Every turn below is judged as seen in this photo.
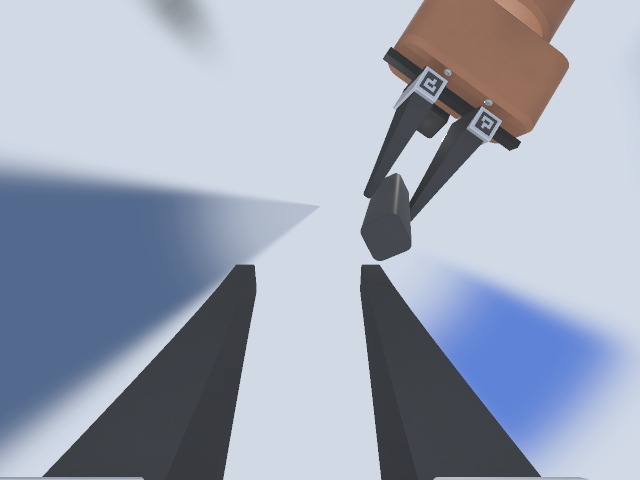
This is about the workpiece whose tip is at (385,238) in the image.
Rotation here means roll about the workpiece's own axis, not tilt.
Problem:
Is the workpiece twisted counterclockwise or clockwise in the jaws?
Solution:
clockwise

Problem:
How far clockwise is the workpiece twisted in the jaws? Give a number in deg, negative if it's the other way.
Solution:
28
